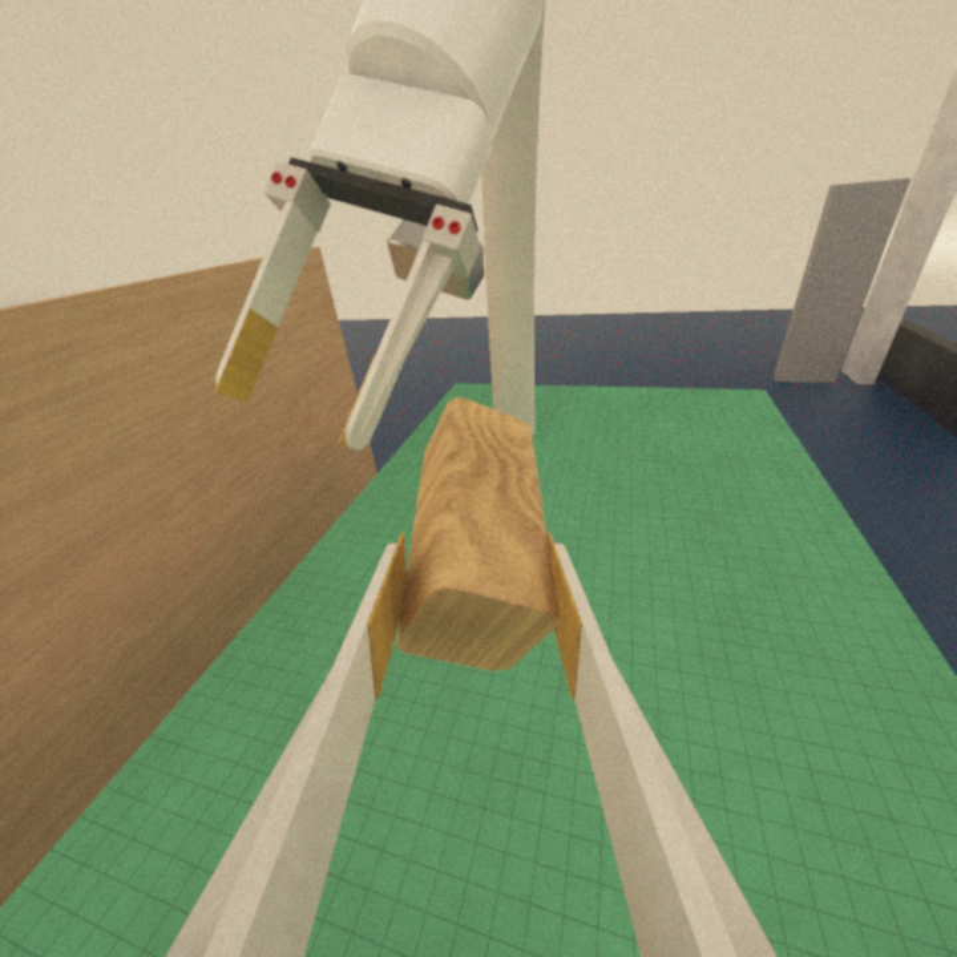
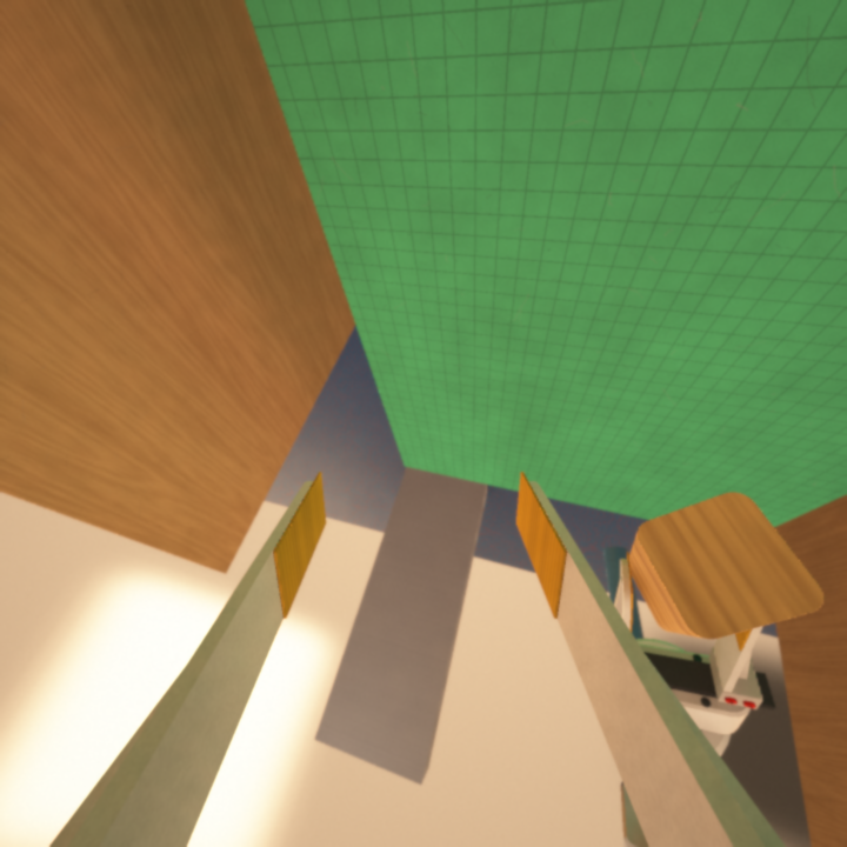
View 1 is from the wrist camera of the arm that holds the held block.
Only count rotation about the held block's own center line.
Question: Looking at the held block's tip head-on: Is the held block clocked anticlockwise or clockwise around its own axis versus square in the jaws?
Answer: Anticlockwise
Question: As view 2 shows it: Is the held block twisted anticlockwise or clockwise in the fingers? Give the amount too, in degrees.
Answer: Anticlockwise, 24°
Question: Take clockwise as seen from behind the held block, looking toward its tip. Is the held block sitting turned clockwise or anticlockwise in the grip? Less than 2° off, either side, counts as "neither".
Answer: Clockwise
